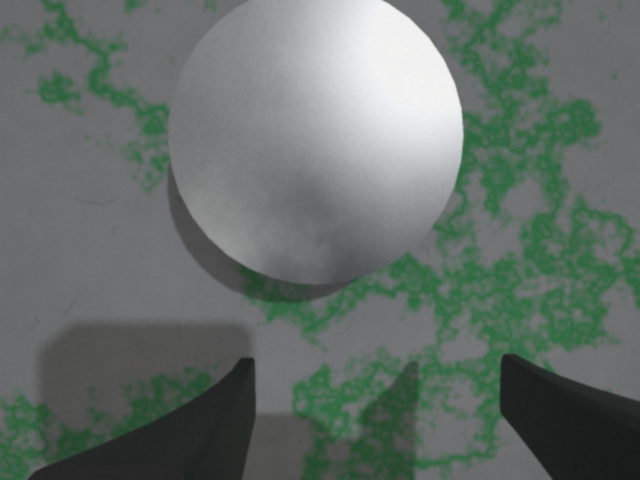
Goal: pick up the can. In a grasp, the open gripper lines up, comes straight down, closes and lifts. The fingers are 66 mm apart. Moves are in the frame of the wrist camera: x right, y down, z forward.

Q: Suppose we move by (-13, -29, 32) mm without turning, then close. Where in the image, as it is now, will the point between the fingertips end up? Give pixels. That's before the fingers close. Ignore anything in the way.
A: (327, 269)

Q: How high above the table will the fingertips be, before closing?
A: 15 mm

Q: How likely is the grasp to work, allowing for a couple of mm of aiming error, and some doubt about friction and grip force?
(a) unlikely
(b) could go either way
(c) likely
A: a
